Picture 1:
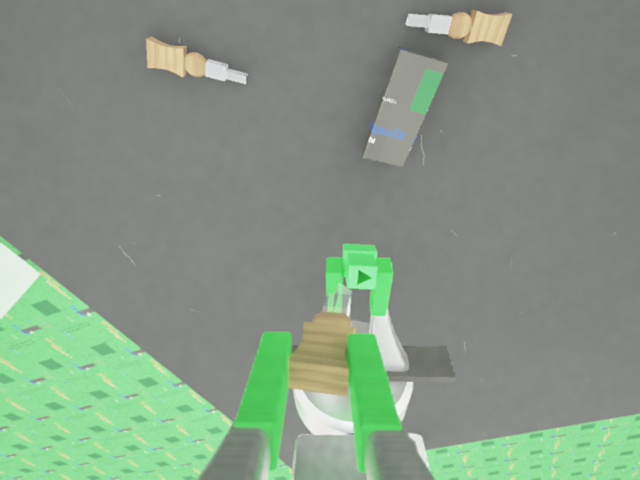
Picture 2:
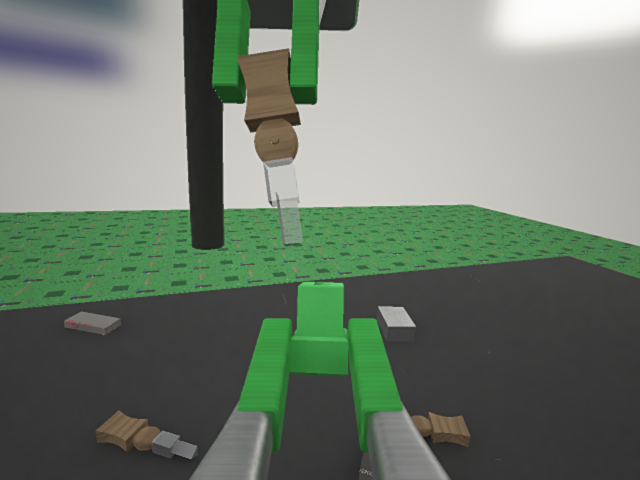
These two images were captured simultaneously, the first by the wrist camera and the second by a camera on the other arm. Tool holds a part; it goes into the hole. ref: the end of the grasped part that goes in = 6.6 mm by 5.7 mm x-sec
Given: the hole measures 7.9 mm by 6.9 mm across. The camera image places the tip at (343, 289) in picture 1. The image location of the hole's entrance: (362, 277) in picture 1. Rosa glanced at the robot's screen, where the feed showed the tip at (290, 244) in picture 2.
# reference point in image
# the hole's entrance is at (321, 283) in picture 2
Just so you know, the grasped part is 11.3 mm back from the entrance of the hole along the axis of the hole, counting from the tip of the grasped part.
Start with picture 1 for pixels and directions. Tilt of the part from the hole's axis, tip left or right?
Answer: Right
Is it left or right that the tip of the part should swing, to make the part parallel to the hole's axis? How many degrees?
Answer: Left, 8.6 deg
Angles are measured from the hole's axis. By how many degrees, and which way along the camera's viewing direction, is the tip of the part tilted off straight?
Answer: 7.3° away from the camera
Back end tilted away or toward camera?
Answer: toward
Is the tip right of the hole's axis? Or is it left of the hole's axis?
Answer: Left
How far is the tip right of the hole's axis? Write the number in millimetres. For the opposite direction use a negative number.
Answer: -9
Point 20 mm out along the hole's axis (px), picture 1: (368, 300)
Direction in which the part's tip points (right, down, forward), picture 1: [0.18, -0.24, 0.95]
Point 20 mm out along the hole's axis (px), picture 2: (323, 215)
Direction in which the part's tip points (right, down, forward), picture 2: [0.15, 0.98, -0.14]
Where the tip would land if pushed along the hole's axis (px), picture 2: (289, 283)
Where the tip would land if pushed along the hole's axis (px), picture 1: (341, 277)
